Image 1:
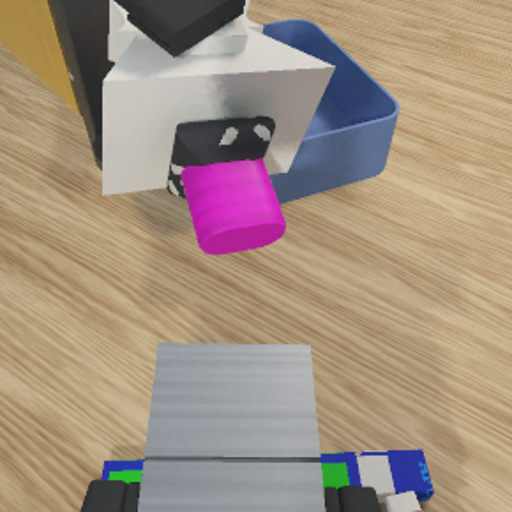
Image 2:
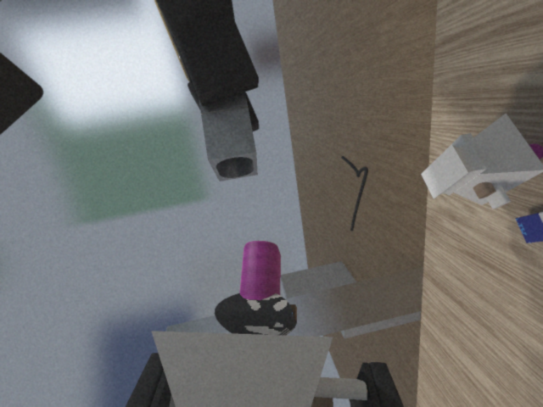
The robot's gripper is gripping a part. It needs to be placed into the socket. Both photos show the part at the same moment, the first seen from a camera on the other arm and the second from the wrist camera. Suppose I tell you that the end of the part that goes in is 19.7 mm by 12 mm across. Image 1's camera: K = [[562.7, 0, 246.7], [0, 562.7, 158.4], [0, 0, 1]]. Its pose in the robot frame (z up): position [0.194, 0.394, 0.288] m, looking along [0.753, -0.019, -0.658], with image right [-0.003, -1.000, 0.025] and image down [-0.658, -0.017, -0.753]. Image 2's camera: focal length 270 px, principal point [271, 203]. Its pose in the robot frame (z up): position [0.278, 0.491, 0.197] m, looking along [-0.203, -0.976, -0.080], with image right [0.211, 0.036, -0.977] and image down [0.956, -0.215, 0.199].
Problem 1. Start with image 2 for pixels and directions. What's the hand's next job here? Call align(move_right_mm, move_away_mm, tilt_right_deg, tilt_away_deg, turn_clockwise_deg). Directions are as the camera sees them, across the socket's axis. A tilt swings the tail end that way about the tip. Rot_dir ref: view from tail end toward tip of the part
align(-4.6, -1.8, 13, 17, 8)
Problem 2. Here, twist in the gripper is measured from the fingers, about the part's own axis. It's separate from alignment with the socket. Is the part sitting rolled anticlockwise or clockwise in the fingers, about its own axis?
anticlockwise
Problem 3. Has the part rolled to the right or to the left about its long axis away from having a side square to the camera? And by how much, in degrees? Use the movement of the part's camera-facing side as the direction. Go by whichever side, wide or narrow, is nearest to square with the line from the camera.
left, 10 deg
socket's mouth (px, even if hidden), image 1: [233, 368]
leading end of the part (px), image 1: [244, 239]
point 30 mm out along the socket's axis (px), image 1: [235, 230]
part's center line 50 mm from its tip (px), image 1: [192, 71]
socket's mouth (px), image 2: [235, 168]
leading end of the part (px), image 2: [263, 250]
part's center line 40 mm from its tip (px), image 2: [256, 383]
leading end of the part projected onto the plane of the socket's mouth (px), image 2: [248, 168]
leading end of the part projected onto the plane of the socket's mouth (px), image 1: [244, 381]
